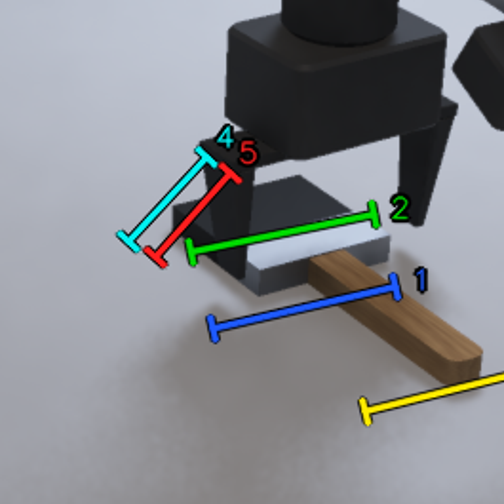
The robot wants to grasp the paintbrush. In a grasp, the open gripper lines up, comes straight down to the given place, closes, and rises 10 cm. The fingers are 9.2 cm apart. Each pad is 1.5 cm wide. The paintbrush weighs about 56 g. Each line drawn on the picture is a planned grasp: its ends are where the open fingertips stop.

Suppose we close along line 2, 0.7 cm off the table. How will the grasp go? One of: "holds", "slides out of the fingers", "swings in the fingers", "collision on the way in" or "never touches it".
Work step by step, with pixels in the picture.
Open fingertips: (191, 252) and (374, 214)
Way in: clear.
The fingers overlap it by 0.6 cm from their tips.
Width at the pads: 6.9 cm
Once gripped, the pads press on it head-on.
Weight: about 56 g
Center of mass: (315, 258), 2.3 cm horizontally from the middle of where it's gripped
The pads can hold that.
Answer: holds
